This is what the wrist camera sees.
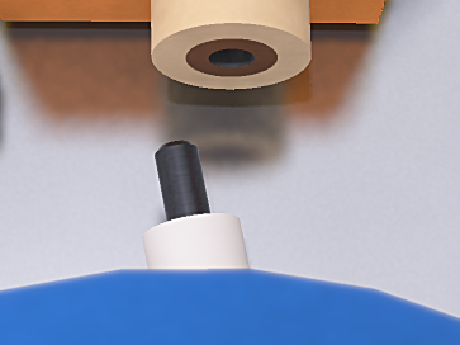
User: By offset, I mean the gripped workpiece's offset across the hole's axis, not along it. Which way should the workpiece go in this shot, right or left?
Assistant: It should go right.

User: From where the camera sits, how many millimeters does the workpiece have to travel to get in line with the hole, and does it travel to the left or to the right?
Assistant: 7 mm, to the right

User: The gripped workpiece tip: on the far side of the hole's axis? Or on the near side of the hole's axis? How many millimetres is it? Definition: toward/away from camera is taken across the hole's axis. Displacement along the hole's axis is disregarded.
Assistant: 5 mm to the far side

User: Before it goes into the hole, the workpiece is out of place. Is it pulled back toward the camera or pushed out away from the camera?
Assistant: Pushed out

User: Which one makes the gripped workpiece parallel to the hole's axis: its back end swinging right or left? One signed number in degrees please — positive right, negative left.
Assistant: -9.8
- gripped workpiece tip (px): [175, 146]
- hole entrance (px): [231, 58]
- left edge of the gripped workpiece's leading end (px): [159, 148]
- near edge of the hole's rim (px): [232, 48]
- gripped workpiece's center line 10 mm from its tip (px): [189, 221]
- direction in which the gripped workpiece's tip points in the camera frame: [-0.20, -0.96, 0.19]
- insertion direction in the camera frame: [-0.03, -0.98, 0.21]
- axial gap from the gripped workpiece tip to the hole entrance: 10 mm
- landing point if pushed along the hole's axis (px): [174, 74]
